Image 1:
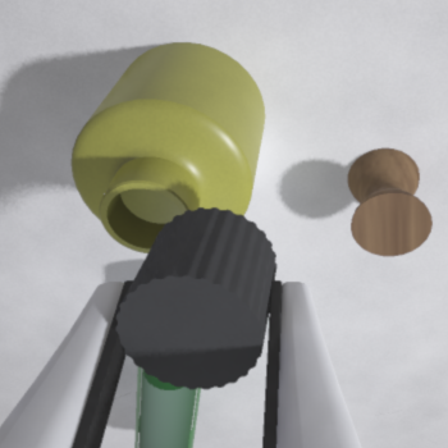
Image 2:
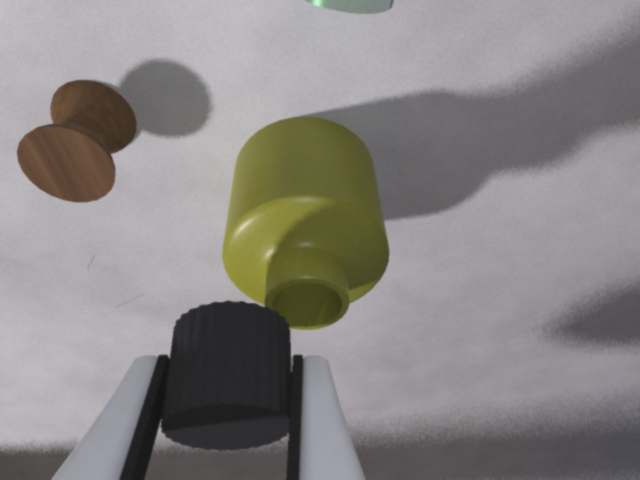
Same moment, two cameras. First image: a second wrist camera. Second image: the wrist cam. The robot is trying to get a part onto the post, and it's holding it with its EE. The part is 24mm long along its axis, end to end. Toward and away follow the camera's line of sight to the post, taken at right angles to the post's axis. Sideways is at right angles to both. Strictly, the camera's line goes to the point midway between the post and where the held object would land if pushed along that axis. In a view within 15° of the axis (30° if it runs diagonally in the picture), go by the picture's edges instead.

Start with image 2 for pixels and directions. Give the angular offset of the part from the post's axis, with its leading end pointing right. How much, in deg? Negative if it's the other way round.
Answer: -3
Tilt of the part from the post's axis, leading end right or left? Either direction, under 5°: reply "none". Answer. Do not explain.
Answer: none
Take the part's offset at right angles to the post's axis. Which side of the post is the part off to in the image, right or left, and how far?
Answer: Left, 18.6 mm
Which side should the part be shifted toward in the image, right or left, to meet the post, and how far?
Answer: Right, 18.6 mm
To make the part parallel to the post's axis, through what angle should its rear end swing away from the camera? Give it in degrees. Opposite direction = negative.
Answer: -6
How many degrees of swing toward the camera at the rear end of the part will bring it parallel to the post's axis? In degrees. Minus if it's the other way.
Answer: 6
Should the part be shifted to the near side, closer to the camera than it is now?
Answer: No
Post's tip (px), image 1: [145, 219]
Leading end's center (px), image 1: [215, 260]
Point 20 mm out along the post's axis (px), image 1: [119, 279]
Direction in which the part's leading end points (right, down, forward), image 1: [0.07, -0.43, 0.90]
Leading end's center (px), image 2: [232, 332]
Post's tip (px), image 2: [307, 305]
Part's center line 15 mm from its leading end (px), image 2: [230, 390]
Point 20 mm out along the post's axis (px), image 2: [308, 371]
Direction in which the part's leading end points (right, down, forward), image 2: [-0.07, -0.77, 0.64]
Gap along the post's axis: 10.2 mm
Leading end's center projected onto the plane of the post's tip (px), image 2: [236, 299]
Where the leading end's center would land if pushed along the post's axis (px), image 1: [222, 231]
